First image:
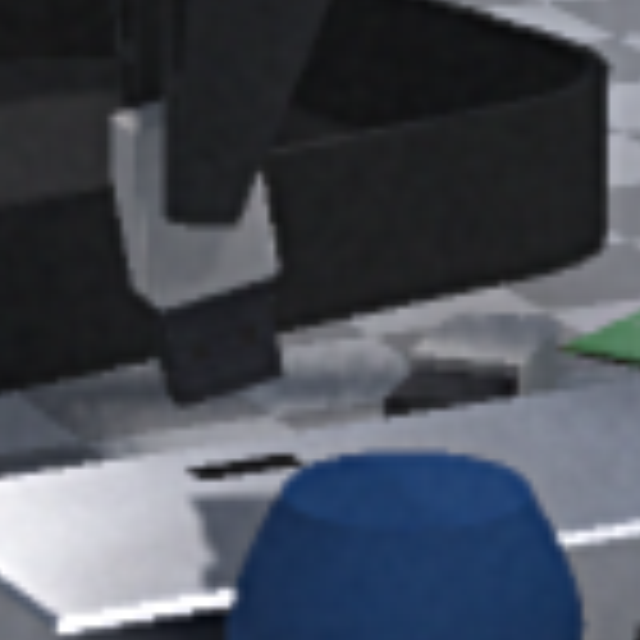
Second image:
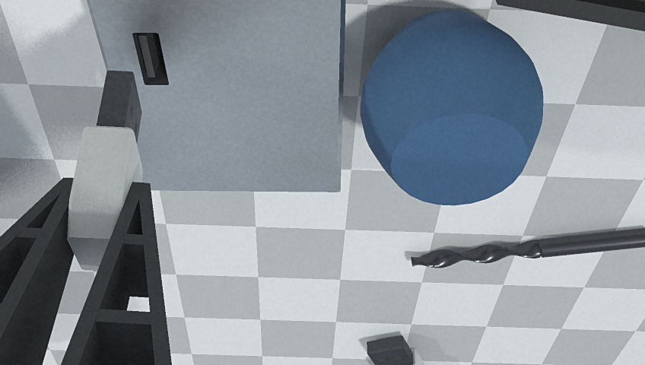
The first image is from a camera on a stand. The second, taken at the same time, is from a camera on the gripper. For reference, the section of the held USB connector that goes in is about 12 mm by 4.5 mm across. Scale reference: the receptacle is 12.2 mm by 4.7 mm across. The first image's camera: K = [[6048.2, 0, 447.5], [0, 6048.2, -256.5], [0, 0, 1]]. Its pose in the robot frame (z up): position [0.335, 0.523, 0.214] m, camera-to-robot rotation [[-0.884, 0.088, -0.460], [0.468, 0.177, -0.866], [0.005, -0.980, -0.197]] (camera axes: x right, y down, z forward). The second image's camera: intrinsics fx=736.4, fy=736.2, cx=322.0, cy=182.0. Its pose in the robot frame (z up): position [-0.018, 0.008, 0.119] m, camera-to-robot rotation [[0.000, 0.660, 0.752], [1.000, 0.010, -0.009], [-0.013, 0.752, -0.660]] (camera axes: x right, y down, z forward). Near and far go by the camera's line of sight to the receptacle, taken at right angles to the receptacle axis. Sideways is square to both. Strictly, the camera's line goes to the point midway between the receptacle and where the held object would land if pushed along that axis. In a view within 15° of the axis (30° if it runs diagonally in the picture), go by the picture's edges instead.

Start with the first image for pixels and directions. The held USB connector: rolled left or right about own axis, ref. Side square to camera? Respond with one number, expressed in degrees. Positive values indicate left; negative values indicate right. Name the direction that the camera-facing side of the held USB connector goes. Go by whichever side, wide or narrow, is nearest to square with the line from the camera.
-17
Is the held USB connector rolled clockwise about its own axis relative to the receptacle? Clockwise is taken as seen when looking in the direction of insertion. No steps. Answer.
yes
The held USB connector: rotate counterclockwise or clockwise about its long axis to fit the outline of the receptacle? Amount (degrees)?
counterclockwise, 5 deg
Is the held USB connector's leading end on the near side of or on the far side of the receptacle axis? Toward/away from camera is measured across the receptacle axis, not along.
far side
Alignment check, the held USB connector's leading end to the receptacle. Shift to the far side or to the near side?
near side
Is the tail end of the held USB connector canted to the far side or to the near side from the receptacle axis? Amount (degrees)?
near side, 5 deg
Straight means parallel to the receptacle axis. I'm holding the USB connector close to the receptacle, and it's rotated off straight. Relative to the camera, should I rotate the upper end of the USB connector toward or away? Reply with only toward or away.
away
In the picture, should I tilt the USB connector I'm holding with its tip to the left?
Yes
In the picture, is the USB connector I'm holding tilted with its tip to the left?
No
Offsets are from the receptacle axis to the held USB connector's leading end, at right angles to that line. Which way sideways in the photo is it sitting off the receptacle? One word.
left
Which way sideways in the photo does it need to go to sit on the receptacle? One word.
right
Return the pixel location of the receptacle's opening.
(246, 467)
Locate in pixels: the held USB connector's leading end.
(225, 387)
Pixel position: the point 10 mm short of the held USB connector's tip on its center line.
(209, 300)
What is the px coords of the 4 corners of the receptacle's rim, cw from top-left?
(184, 469), (288, 452), (308, 464), (203, 481)
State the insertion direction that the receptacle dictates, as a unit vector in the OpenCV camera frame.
[0.00, 0.98, 0.20]
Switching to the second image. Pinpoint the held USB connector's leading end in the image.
(125, 91)
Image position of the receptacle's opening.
(151, 59)
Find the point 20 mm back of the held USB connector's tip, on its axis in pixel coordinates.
(108, 189)
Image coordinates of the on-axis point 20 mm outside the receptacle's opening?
(131, 137)
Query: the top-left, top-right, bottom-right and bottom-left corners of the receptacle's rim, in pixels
(131, 32), (158, 32), (169, 85), (144, 85)
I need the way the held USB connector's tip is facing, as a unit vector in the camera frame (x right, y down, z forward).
[0.00, -0.86, 0.51]
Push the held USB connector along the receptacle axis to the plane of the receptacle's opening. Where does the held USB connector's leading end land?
(133, 62)
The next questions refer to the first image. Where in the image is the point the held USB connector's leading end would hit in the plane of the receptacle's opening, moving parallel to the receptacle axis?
(226, 458)
